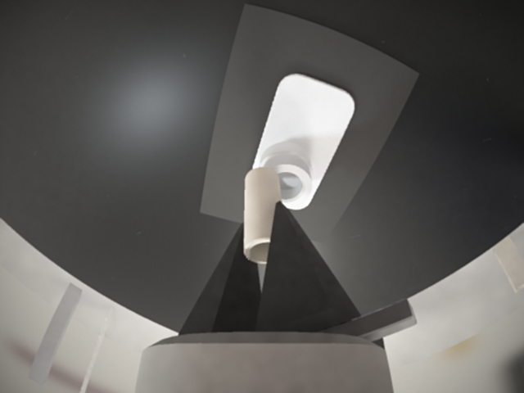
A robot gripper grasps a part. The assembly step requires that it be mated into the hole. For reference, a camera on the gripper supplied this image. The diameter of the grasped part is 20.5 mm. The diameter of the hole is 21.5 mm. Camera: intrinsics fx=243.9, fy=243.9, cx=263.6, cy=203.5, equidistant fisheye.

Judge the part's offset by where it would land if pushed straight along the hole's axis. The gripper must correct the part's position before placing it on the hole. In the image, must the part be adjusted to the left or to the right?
To the right

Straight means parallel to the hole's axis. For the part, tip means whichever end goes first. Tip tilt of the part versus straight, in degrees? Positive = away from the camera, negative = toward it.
-5°

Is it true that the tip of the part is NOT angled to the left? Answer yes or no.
no

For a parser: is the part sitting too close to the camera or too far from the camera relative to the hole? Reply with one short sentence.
It is too close to the camera.

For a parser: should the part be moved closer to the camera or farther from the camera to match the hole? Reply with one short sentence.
It should be moved farther from the camera.

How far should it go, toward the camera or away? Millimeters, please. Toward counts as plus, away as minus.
-5 mm
